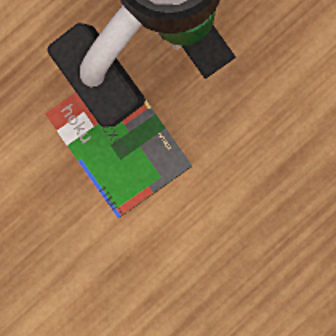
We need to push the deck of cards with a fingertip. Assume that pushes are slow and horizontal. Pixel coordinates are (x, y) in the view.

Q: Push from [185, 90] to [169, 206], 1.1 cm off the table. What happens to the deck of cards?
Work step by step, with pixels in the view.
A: In the view, it goes mostly down.
The center of mass is at [119, 140].
The push's line passes right of the center of mass.
Pushing down, right of the center of mass, turns it clockwise.
Answer: It slides, and turns clockwise by about 30° (seen from above).
